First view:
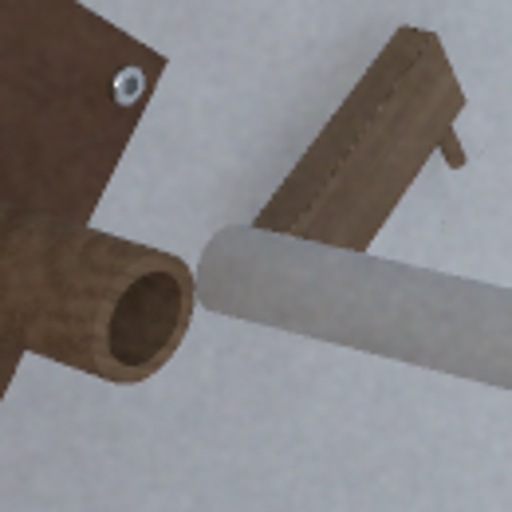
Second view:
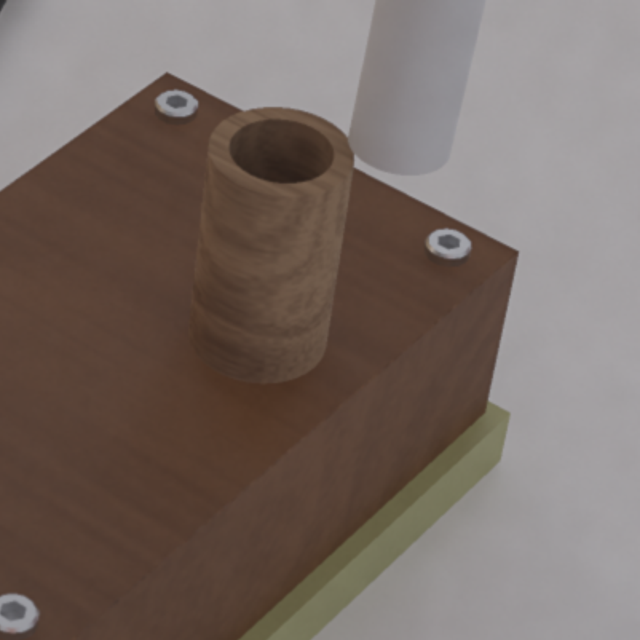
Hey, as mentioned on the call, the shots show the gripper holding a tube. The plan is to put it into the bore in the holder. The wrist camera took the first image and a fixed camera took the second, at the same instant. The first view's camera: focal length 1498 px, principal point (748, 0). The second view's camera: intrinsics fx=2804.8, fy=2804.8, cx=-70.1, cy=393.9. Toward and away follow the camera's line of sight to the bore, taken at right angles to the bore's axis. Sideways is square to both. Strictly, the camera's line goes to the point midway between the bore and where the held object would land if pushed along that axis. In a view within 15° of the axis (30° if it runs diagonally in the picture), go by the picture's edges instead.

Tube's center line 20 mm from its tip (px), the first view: (378, 305)
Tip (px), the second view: (399, 144)
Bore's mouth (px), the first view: (145, 318)
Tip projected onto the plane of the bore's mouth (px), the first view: (223, 266)
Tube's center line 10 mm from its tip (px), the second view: (418, 58)
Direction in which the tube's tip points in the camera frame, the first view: [-0.93, -0.14, 0.34]
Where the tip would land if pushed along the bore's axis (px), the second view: (398, 148)
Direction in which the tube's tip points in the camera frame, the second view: [-0.07, 0.75, 0.65]
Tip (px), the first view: (226, 267)
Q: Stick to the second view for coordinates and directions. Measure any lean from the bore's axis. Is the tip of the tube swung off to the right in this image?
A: No.
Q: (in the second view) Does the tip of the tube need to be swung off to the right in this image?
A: Yes.
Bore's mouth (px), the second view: (281, 150)
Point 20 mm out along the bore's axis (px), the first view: (298, 371)
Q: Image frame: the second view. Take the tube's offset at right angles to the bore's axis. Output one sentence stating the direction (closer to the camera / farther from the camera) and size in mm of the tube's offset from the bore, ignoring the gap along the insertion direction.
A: The tube is 2.9 mm farther from the camera.
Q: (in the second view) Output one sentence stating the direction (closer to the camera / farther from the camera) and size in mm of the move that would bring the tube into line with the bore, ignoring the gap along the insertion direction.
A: Move it 2.9 mm closer to the camera.
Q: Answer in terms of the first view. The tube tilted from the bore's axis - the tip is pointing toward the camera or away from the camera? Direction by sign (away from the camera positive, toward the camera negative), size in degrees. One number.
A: -1.0
